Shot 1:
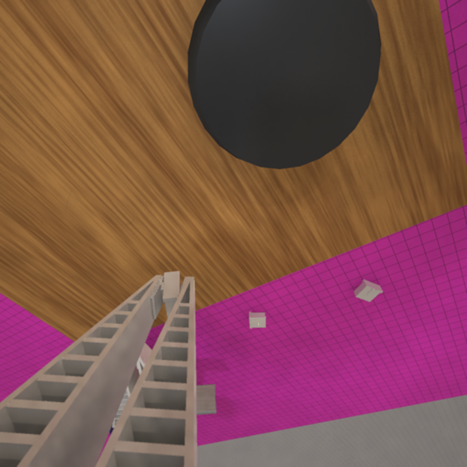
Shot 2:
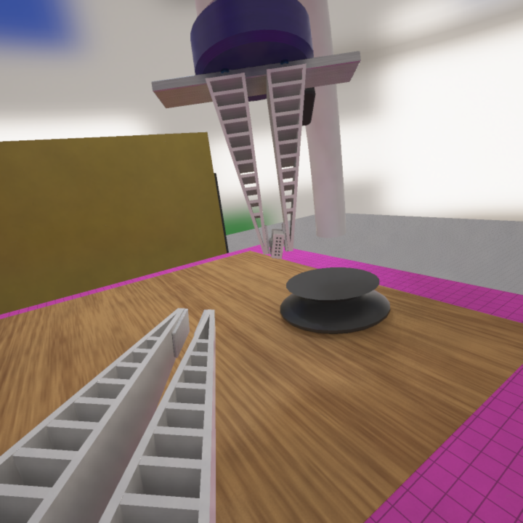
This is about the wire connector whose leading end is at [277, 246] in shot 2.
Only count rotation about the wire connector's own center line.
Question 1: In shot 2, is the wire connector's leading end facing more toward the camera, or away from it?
Toward
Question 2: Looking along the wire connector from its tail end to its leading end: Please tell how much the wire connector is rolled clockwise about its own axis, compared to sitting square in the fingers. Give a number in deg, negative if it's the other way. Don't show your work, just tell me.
-13
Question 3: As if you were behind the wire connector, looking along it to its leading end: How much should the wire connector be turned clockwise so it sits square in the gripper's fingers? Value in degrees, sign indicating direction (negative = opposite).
13
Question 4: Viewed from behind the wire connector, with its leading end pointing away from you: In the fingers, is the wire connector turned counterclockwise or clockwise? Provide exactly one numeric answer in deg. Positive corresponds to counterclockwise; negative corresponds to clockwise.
13
